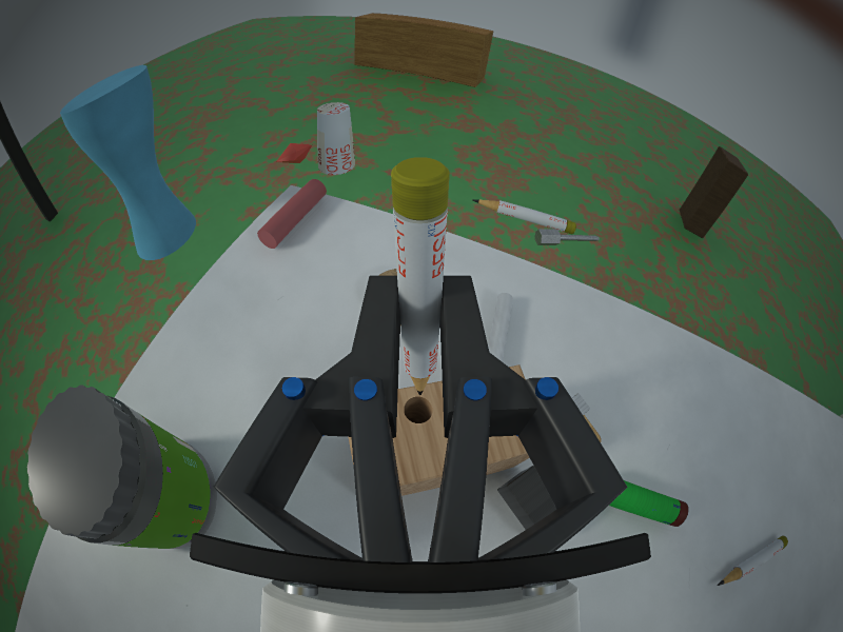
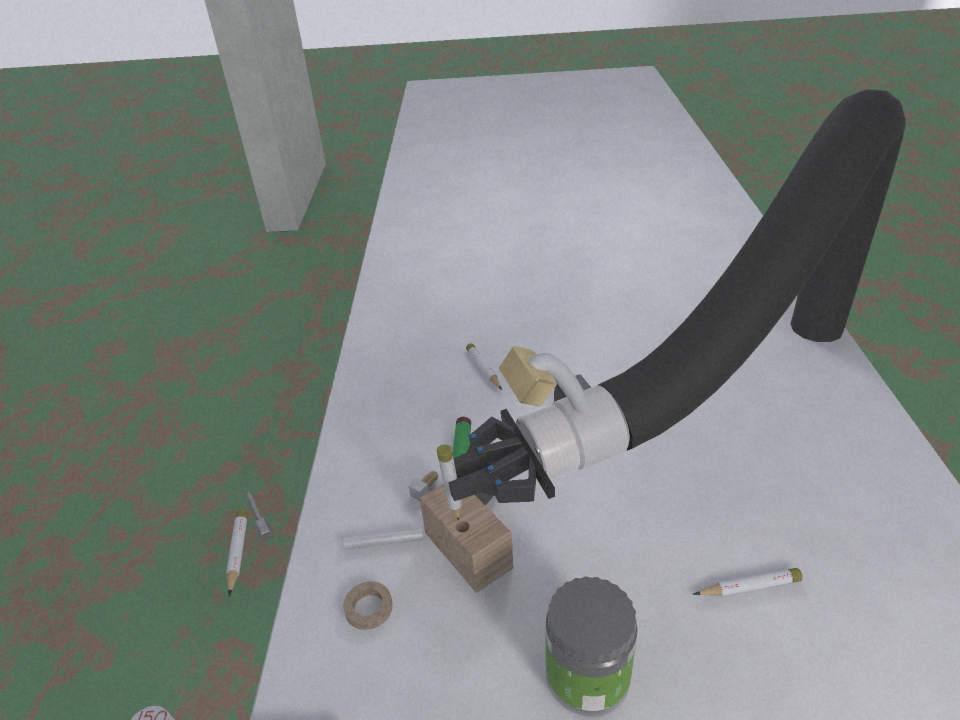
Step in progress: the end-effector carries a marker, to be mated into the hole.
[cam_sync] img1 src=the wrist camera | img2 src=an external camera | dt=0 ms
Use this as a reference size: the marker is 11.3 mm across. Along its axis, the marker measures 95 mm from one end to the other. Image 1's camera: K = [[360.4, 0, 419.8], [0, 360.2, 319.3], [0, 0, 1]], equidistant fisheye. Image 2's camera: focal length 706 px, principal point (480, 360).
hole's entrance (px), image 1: (418, 409)
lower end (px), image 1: (420, 394)
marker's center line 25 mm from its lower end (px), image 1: (420, 361)
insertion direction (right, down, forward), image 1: [-0.09, 0.55, 0.83]
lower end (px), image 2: (458, 519)
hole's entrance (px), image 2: (462, 526)
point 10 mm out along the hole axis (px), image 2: (461, 519)
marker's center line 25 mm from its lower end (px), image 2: (454, 502)
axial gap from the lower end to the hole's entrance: 10.7 mm
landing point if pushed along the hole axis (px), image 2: (459, 528)
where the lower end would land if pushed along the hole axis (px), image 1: (418, 403)

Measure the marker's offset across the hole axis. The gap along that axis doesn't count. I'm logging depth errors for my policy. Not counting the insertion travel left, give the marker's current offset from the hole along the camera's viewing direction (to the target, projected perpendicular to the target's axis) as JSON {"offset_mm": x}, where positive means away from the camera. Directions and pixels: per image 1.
{"offset_mm": 2.9}

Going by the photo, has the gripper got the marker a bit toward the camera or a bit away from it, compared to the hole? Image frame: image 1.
A bit away from the camera, 2.9 mm.

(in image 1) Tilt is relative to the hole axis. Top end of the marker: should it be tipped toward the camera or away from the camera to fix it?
toward

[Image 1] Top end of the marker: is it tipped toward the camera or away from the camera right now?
away

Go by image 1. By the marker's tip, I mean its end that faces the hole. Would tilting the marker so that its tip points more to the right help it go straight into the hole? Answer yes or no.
no
